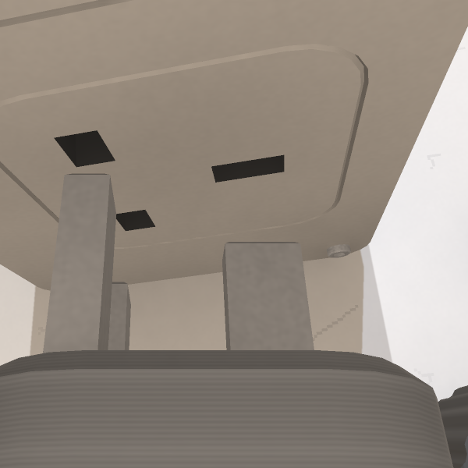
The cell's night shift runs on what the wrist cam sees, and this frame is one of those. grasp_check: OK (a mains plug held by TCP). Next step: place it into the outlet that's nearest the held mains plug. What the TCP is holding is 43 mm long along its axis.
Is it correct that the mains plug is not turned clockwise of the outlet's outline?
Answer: No
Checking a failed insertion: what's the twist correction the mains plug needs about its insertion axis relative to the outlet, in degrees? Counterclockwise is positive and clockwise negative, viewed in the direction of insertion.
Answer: 11°
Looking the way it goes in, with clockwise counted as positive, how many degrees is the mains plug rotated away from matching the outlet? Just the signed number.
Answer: +11
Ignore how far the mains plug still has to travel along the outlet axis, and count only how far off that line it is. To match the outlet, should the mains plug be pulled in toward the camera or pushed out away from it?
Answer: Pushed out
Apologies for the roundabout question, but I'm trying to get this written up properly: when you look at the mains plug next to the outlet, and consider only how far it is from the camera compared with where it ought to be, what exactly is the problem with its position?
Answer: It's too close to the camera
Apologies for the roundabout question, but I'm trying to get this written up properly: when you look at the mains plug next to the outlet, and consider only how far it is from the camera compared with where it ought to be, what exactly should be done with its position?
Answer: Move it farther from the camera
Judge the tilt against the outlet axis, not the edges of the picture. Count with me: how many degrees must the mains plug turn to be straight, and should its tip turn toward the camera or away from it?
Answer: 11 degrees, toward the camera.
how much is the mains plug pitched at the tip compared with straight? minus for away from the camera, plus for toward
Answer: -11°
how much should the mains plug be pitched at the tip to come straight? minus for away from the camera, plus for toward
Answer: +11°
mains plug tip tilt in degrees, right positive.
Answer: 4
